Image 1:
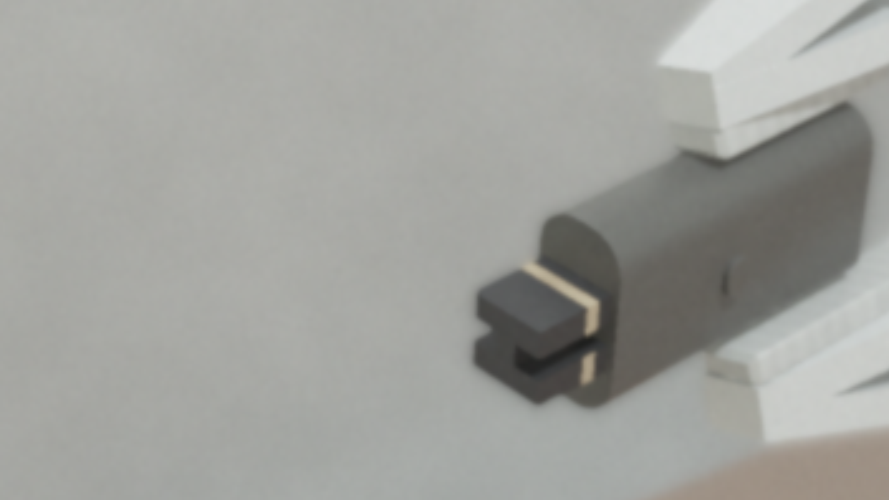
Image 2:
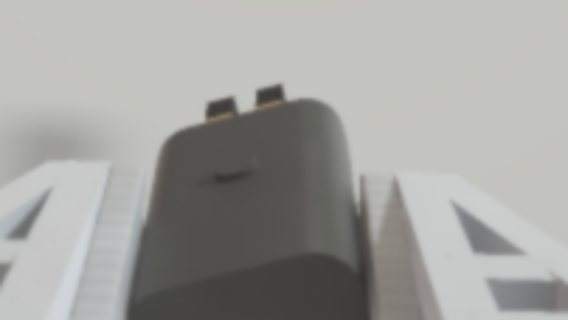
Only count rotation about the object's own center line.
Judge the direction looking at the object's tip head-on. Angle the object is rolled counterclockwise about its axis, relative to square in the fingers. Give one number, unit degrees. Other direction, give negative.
-17
